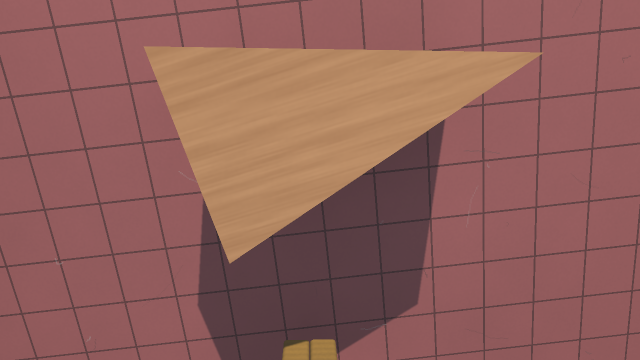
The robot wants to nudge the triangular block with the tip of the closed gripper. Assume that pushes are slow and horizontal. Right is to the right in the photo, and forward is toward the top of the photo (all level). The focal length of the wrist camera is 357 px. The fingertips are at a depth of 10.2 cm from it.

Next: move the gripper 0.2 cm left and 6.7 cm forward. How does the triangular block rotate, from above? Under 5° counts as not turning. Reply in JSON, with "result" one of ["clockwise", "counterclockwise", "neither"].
{"result": "clockwise"}
